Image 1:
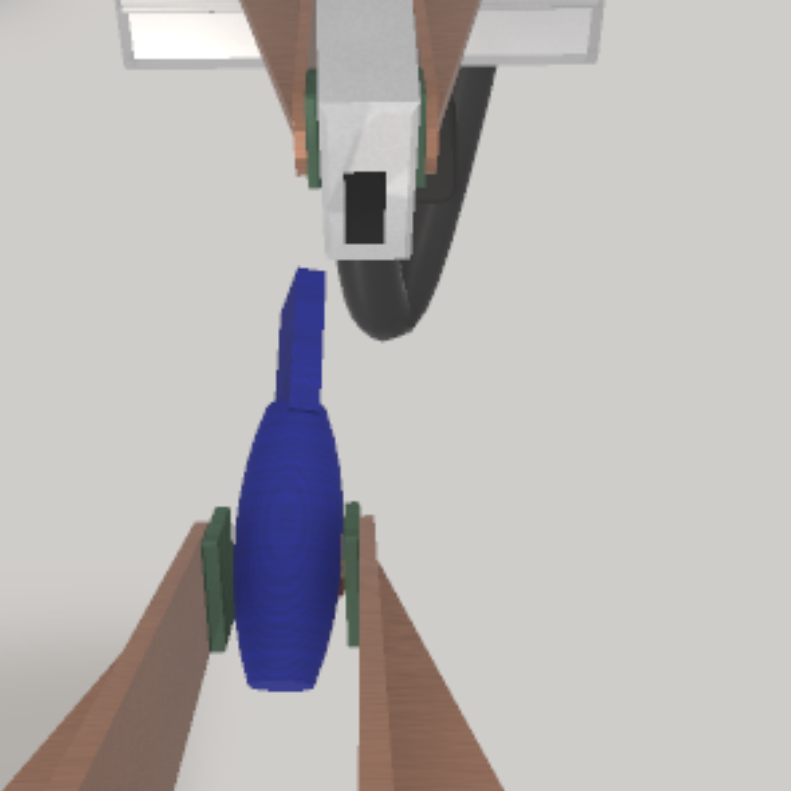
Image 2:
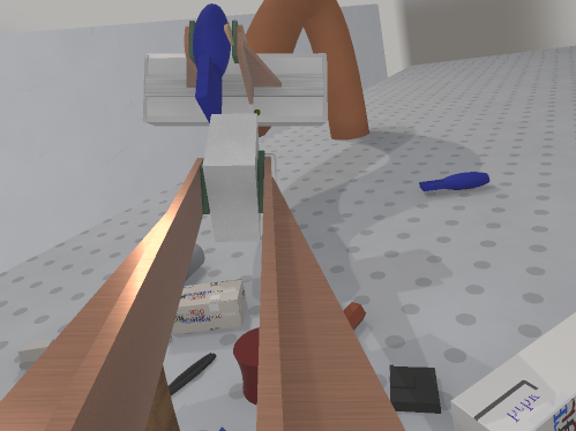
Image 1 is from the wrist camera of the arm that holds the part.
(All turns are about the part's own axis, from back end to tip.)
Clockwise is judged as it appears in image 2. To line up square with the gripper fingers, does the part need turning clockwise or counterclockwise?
clockwise
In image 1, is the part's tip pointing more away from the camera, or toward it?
away
